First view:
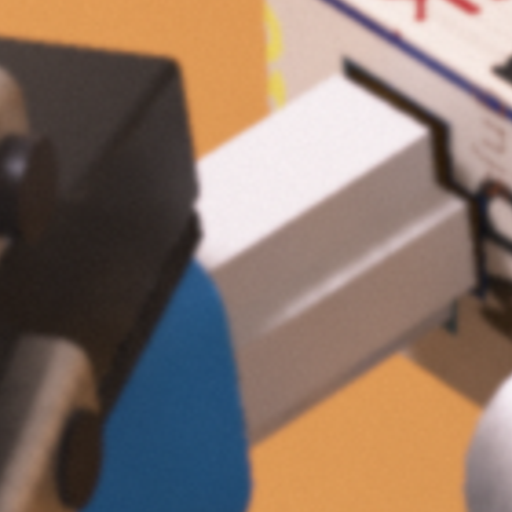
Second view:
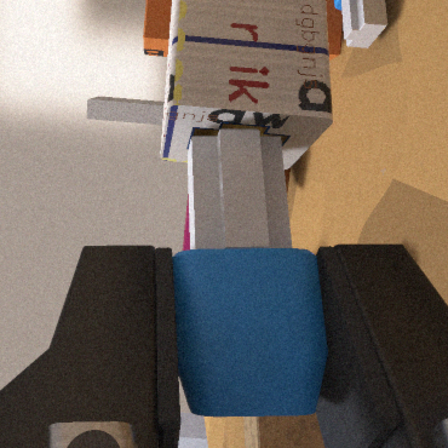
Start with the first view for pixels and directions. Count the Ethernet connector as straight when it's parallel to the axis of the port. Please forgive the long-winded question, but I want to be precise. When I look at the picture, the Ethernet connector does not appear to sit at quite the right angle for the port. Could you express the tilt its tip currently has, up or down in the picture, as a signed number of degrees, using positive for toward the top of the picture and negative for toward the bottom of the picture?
+3°

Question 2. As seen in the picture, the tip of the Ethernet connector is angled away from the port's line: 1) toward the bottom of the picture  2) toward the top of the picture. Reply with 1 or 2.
2

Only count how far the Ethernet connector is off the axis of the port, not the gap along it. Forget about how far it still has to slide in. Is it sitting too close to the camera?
Yes

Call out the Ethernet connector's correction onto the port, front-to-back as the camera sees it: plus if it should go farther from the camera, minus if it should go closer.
+1 mm

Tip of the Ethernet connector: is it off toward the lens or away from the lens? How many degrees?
Toward the lens, 3°
